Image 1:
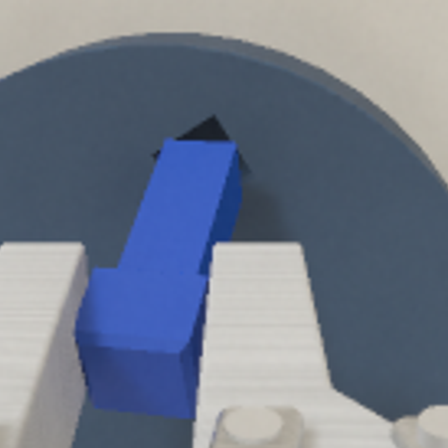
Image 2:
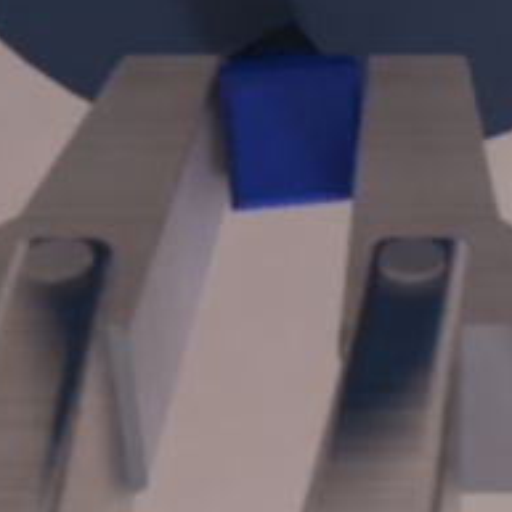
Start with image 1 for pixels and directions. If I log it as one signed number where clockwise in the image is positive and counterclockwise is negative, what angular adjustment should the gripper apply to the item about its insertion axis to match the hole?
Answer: -33°

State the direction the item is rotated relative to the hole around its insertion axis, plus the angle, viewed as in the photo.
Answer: clockwise, 33°

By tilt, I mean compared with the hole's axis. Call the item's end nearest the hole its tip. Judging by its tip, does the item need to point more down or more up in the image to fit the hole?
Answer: down

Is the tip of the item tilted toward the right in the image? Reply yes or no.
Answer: yes

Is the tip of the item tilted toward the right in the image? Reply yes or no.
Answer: yes

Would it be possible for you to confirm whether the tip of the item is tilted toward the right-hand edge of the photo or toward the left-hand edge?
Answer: It is tilted toward the right-hand edge.
